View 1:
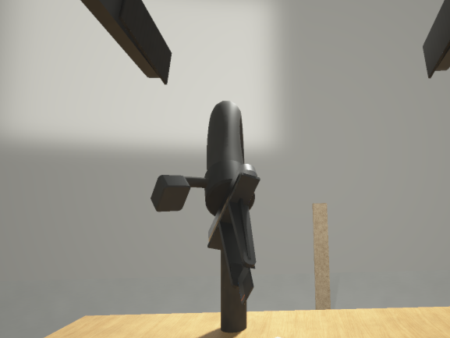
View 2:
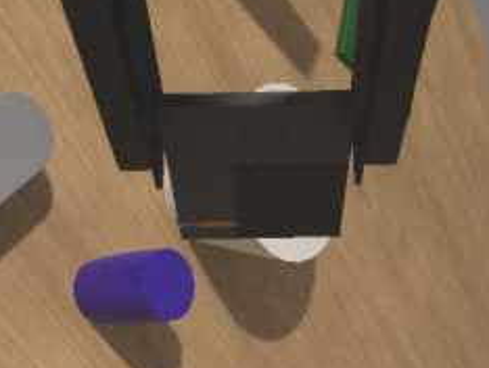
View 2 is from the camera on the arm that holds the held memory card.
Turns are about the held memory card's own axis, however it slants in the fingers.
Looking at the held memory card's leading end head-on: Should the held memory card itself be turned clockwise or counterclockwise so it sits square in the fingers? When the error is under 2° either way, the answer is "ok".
ok
